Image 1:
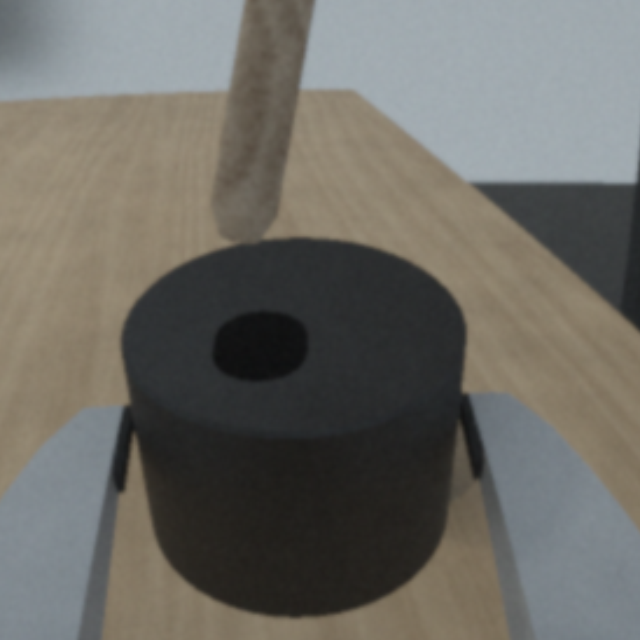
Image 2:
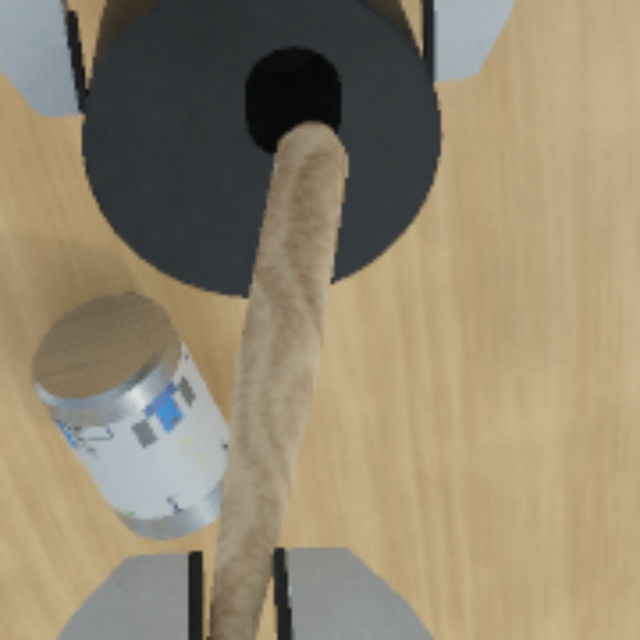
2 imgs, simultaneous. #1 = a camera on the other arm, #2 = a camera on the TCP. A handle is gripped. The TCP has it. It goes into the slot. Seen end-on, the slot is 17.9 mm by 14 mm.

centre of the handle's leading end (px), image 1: (239,237)
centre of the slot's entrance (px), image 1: (260,344)
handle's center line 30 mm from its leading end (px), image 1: (278,14)
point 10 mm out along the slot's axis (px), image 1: (257,286)
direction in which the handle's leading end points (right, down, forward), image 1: [-0.17, 0.94, 0.28]
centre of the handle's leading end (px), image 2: (315,143)
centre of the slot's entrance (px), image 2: (293,104)
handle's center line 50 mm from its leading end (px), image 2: (262,457)
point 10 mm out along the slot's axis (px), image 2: (297,132)
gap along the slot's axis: 19.4 mm
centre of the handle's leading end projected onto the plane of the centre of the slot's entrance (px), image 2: (304,87)
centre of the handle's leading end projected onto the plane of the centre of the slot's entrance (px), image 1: (247,354)

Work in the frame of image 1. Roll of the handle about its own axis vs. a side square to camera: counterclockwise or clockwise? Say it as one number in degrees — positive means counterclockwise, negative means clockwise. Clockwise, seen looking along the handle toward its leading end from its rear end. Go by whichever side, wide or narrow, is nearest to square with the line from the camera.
-2

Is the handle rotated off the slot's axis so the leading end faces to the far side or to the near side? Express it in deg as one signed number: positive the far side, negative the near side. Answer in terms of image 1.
-18

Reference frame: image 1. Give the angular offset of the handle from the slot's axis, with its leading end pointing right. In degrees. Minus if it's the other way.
-13

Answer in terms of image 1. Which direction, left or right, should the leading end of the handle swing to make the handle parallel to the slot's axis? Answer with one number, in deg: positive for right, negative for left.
13

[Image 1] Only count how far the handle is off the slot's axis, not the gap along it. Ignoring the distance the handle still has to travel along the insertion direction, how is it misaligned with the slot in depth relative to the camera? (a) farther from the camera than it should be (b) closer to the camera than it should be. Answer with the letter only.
b

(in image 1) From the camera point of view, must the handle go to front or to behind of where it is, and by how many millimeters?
To behind, 2.4 mm

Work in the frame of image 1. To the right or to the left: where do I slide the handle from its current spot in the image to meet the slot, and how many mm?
To the right, 2.0 mm

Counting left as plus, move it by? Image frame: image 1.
-2.0 mm
